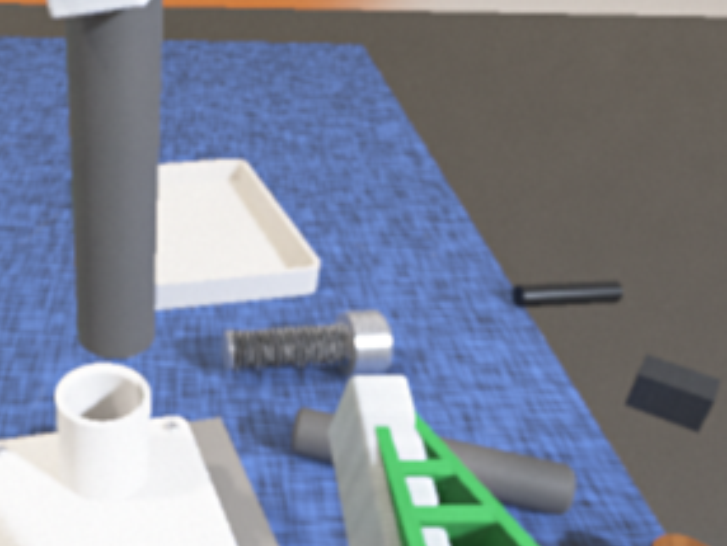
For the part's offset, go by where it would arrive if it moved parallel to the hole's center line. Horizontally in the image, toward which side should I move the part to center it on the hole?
The left.
